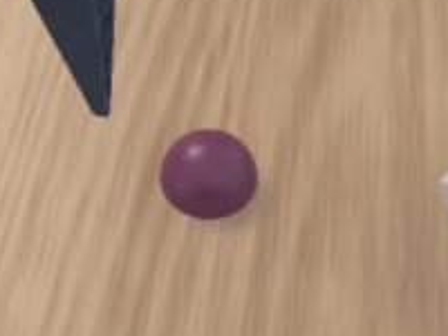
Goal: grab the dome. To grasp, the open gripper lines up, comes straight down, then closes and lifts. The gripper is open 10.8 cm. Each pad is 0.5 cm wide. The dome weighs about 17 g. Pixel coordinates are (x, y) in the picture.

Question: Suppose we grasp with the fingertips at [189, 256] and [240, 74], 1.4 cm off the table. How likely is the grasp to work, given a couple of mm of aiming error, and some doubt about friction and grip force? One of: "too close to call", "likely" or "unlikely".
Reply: too close to call
